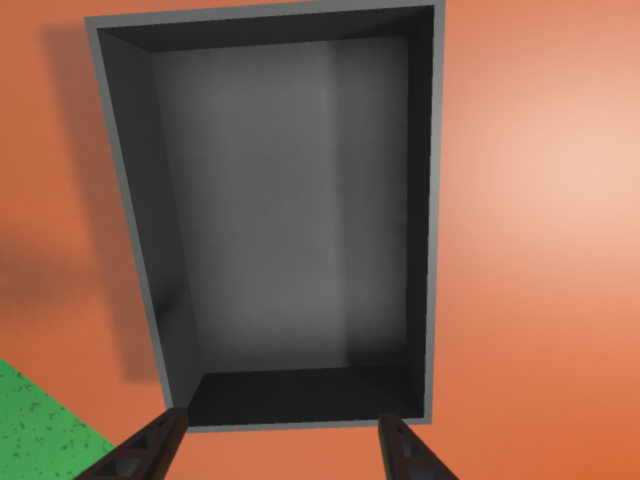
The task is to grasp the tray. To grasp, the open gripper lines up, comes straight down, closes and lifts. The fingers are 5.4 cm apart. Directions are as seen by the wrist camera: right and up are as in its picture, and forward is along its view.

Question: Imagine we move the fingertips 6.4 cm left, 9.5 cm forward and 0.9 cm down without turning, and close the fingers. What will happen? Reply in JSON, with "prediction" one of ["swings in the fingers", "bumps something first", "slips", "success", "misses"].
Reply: {"prediction": "success"}

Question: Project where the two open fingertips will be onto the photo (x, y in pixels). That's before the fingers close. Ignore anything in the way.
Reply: (132, 350) and (231, 352)
